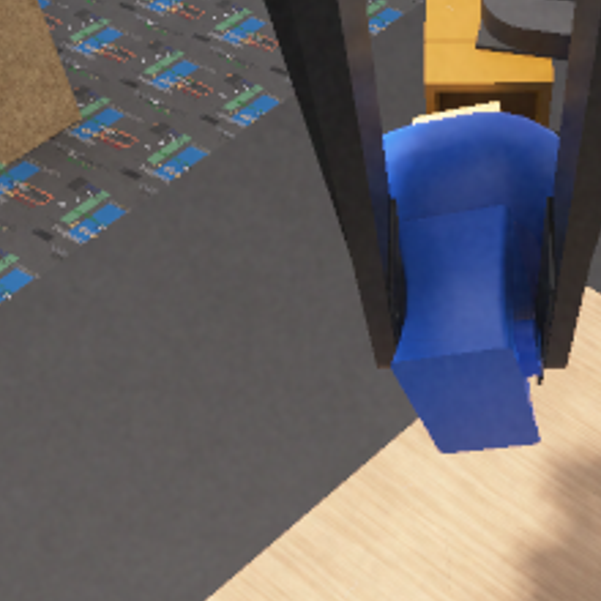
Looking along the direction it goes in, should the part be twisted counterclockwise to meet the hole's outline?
No.
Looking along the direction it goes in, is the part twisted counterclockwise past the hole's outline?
Yes.
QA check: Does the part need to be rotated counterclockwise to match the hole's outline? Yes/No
No
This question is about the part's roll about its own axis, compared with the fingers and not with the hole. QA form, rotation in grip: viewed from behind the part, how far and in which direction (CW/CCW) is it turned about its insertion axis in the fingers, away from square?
12.6° CCW
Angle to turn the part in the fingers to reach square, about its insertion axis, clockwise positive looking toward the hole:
+12.6°
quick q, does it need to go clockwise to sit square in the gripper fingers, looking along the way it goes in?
yes
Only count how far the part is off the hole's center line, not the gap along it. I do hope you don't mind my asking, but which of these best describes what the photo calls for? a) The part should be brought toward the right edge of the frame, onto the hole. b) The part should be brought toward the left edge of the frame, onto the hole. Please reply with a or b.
a
